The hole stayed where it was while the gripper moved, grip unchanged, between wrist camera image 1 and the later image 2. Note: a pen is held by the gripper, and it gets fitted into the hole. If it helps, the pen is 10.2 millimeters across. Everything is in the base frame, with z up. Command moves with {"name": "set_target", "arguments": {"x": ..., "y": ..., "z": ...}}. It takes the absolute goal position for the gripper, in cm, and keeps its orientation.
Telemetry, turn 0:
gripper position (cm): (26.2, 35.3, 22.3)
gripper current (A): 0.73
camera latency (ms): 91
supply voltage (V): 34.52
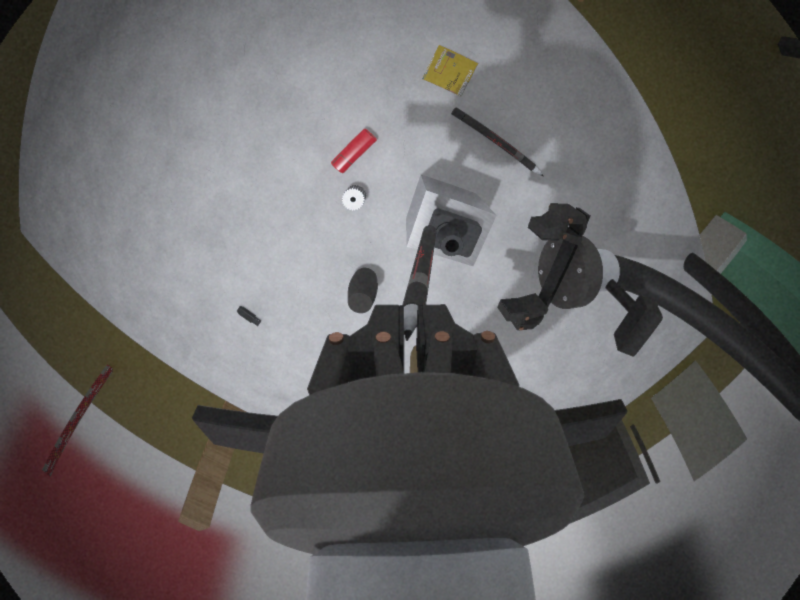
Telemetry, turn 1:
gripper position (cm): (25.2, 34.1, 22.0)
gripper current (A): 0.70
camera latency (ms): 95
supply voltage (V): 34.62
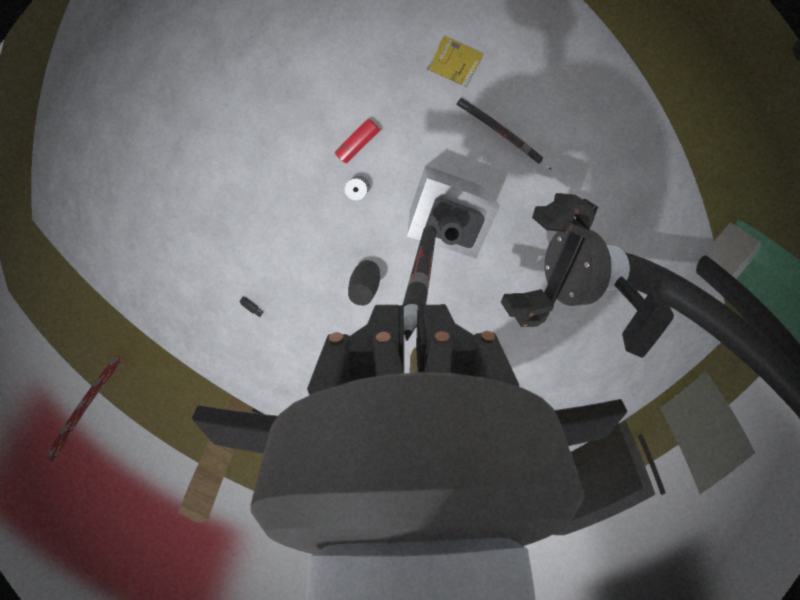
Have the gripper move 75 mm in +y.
{"name": "set_target", "arguments": {"x": 25.2, "y": 41.6, "z": 22.0}}

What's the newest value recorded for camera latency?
95 ms
